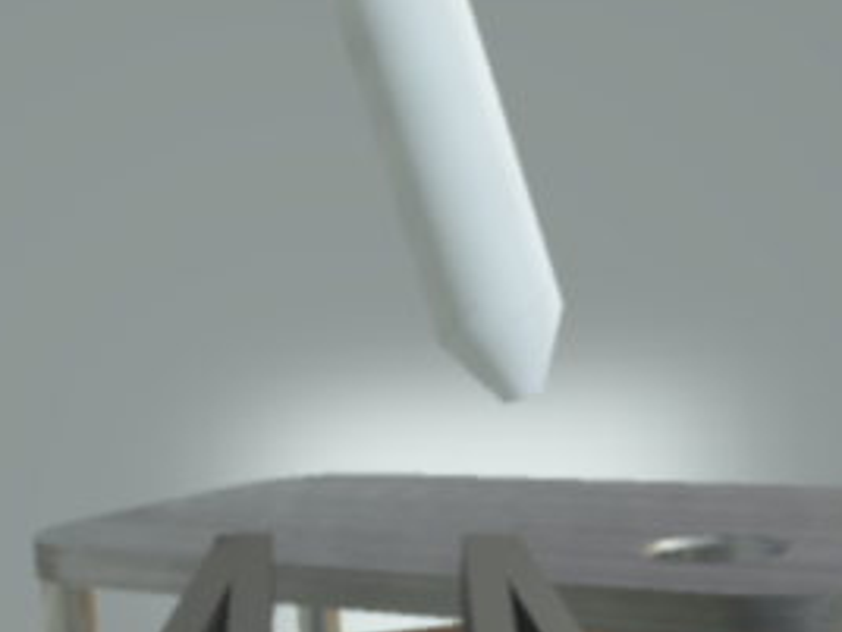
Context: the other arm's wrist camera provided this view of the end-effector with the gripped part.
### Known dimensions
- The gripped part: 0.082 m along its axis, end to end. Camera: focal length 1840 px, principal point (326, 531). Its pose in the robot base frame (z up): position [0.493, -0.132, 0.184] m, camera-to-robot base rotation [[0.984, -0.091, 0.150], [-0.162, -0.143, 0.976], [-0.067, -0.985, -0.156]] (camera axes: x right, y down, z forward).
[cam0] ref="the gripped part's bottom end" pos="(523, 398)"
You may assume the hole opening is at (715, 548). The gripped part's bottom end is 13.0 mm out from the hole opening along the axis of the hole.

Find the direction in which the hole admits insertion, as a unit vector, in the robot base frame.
[0.00, 0.00, -1.00]
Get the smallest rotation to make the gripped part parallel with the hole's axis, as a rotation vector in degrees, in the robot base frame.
[9, 12, 0]
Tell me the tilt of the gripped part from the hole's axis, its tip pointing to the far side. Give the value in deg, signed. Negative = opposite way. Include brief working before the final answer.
If it were straight, the gripped part would be seen about 85° from end-on
It's seen about 91° from end-on
Its tail end leans 91 - 85 = 6° to the far side, so its tip points to the near side
Final answer: -6
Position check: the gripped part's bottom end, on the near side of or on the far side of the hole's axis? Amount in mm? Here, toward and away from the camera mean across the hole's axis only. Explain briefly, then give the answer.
Tip at (523, 398), hole at (715, 548)
Gap along the axis ≈ 13.0 mm
Pushed straight in, it lands at (531, 562)
Its miss has a component of 6.3 px to the near side
Scale that way ≈ 2.24 px/mm
Offset = 6.3 / 2.24 = 2.8 mm
Final answer: near side, 2.8 mm
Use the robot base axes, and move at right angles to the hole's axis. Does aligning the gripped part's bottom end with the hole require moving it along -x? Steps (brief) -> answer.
Move right ≈ 14.5 mm, along [0.95, -0.31, 0.00]
Move to the far side ≈ 2.8 mm, along [0.31, 0.95, 0.00]
x: 14.5 × 0.95 + 2.8 × 0.31 = 14.6 mm
Final answer: no
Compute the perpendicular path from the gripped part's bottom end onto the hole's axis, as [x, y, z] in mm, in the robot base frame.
[14.6, -1.8, 0.0]
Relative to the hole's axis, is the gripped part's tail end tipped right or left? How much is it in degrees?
left, 15 deg
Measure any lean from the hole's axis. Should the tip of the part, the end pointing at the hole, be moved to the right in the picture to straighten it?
No
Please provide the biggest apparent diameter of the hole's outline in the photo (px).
138 px
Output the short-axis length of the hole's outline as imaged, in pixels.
24 px
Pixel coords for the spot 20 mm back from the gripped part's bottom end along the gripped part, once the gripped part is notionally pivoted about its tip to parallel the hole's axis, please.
(509, 137)
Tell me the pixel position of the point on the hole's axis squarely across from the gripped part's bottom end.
(709, 385)
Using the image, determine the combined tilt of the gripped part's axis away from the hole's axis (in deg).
16 deg
